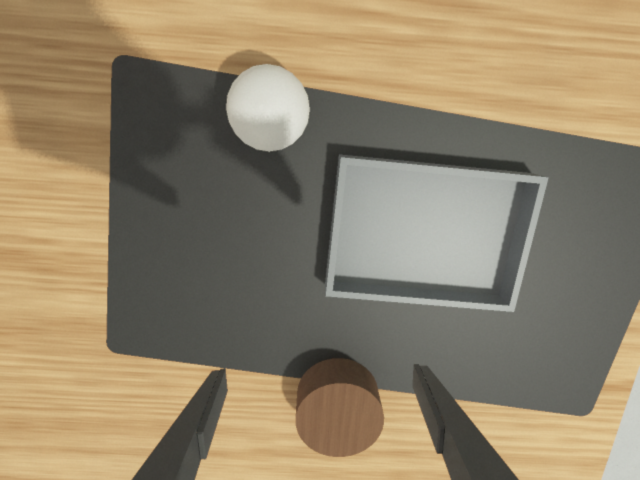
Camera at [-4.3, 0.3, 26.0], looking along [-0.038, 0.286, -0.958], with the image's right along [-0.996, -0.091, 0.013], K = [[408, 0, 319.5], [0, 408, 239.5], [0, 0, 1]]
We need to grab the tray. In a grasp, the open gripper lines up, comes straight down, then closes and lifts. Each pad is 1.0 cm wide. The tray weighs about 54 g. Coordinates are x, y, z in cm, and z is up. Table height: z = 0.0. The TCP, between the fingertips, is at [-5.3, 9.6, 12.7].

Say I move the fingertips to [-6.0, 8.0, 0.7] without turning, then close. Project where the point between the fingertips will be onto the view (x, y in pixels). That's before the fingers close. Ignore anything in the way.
[330, 244]

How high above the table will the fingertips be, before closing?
0.7 cm

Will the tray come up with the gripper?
Yes
